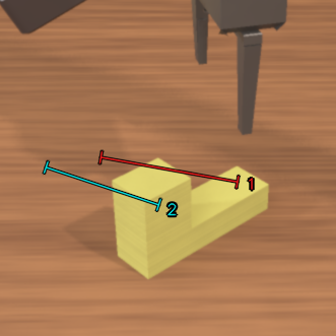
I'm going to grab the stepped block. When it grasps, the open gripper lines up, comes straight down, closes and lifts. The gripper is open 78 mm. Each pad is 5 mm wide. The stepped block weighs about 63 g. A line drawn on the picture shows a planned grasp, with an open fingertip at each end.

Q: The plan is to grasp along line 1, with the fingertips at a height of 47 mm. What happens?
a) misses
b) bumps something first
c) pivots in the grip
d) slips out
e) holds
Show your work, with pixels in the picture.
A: Open fingertips: [100, 157] and [237, 181]
Way in: clear.
The fingers overlap it by 4 mm from their tips.
They meet a corner or a slope.
That's too steep for friction to hold.
Answer: d
